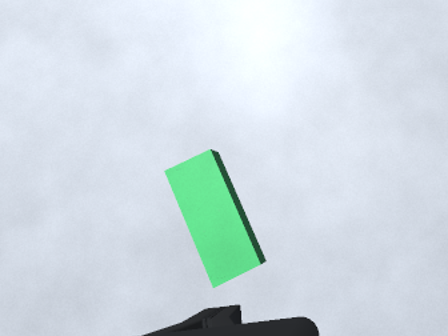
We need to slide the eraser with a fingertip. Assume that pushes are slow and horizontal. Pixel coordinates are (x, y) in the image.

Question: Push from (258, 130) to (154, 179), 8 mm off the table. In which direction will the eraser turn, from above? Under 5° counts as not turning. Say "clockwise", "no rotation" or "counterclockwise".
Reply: counterclockwise
